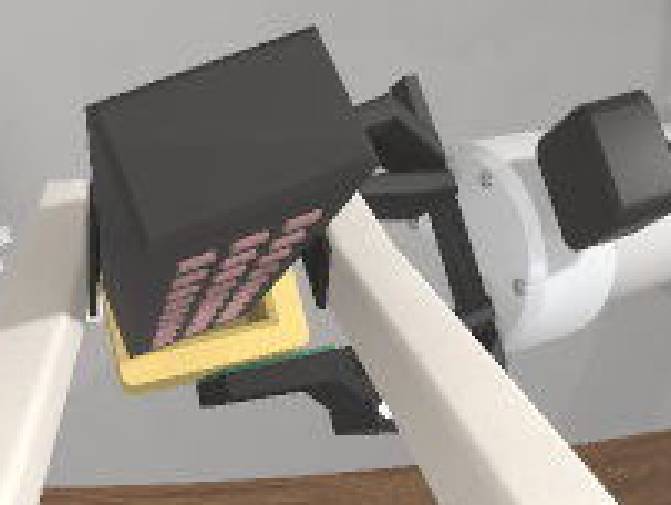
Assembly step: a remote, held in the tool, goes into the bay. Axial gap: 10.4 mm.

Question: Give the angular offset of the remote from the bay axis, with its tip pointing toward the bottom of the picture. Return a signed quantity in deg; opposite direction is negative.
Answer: -1
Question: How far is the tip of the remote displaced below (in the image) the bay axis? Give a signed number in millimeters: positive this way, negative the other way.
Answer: 3.2
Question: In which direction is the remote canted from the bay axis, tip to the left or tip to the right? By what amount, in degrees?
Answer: 0°
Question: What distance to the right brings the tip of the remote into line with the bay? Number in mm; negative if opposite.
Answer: 7.6
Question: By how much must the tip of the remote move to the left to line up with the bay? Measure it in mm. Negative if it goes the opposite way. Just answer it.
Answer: -7.6
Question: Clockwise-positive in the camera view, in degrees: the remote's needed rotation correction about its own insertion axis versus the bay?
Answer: 8°
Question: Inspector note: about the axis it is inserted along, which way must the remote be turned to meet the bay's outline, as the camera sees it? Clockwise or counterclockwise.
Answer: clockwise
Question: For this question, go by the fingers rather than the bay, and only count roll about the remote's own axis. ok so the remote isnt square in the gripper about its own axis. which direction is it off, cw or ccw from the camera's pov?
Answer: ccw
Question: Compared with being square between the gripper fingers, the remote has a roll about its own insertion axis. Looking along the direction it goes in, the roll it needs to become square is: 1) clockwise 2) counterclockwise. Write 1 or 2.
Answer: 1
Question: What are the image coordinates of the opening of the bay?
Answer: x=202, y=294
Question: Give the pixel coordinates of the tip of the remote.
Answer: x=174, y=300
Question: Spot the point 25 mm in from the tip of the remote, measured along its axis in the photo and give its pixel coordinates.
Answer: x=180, y=283
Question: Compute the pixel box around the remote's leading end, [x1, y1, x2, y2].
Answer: [108, 249, 240, 353]
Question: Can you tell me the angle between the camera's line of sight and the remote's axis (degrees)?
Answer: 9
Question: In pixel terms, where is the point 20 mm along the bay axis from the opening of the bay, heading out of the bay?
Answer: x=208, y=280
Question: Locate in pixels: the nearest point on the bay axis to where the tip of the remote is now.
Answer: x=205, y=287
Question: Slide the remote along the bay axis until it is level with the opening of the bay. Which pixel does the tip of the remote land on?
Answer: x=172, y=307
